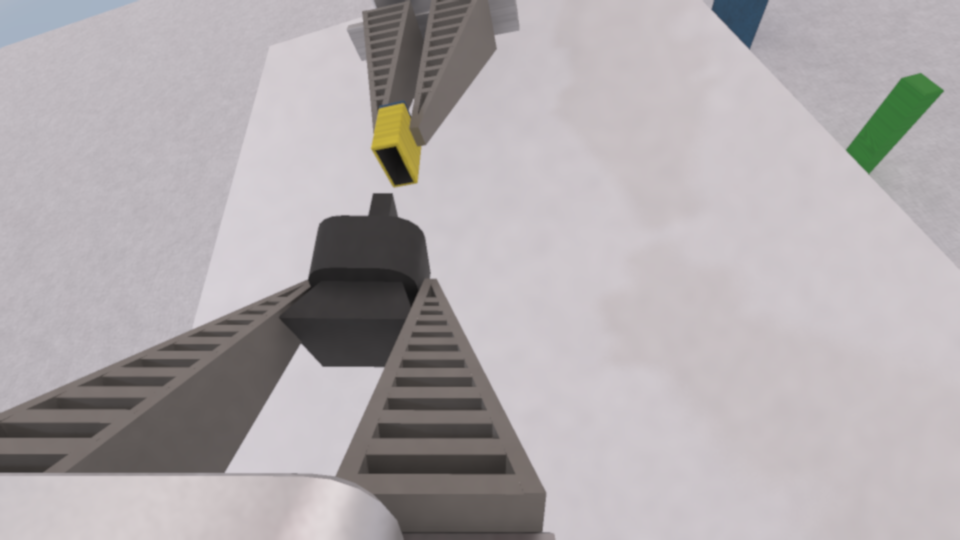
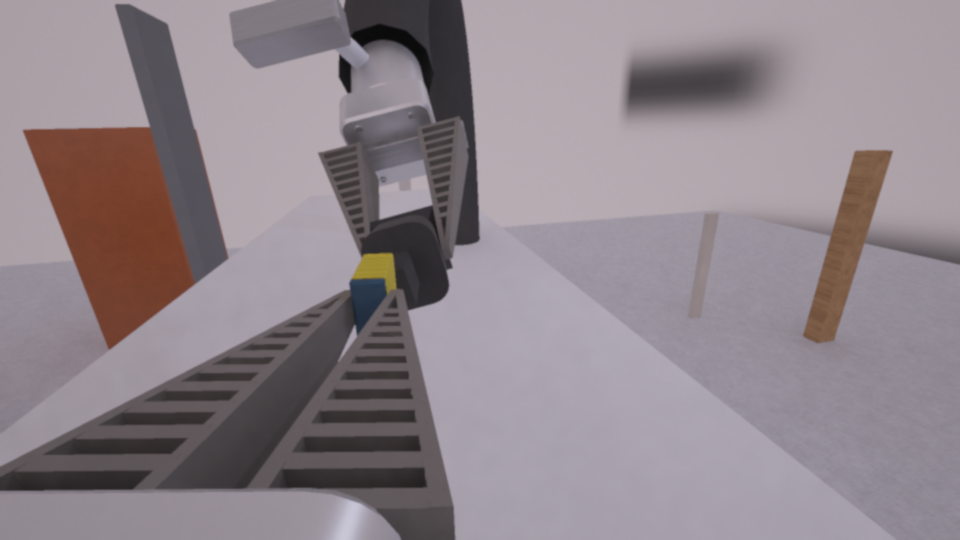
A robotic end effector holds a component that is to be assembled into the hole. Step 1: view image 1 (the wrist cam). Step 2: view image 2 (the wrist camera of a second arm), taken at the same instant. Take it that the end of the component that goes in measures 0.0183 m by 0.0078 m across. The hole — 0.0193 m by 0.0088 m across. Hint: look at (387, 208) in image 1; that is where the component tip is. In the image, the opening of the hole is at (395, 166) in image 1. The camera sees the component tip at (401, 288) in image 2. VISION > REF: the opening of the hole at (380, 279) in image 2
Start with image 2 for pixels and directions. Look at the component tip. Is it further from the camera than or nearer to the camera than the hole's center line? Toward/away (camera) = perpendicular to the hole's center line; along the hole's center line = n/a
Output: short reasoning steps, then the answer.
Image 2: tip at (401, 288), hole at (380, 279)
Image 1: tip at (387, 208), hole at (395, 166)
Let g be the gap along the axis, d the offset away from image 2's camera, and s the offset to the right in image 2
s ≈ 9.3 mm
In image 2 it looks -1.2 mm out along the axis: 0.41 g - 0.91 d + 0.06 s = -1.2
In image 1 it looks 16.8 mm out along the axis: 0.68 g + 0.49 d + 0.55 s = 16.8
Solving: g = 11.9 mm, d = 7.3 mm
Answer: further
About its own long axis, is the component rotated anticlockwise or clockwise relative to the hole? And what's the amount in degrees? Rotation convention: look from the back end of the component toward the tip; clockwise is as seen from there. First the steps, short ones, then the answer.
Across its tip, its midline runs from (393, 290) to (409, 286)
Matched to the hole, that would run from (393, 288) to (410, 288)
So it's rolled about 14° clockwise
Answer: 14 degrees clockwise
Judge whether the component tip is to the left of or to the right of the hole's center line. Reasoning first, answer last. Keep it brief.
Tip at (401, 288), hole at (380, 279)
Gap along the axis ≈ 12.0 mm
Pushed straight in, it lands at (399, 300)
Its miss has a component of 23.1 px to the right
Scale that way ≈ 2.49 px/mm
Offset = 23.1 / 2.49 = 9.3 mm
Answer: right
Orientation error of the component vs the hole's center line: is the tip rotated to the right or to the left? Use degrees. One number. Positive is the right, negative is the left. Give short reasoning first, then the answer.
Tip at (401, 288)
50 mm back along its center line: (410, 251)
If it were straight, that would be at (409, 251)
The difference has a component of 1.5 px to the right
At about 1.8 px/mm, that's 1.5 / 1.8 = 0.8 mm
Its back end leans asin(0.8 / 50) = 1° that way, so its tip points to the left
Answer: -1
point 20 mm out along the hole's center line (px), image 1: (389, 203)
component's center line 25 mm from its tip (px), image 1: (378, 258)
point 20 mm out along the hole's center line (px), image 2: (386, 261)
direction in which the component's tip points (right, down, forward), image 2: [0.09, 0.37, -0.93]
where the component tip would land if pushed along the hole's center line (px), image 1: (390, 187)
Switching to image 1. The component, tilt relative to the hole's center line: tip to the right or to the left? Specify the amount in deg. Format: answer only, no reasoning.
1 degree right
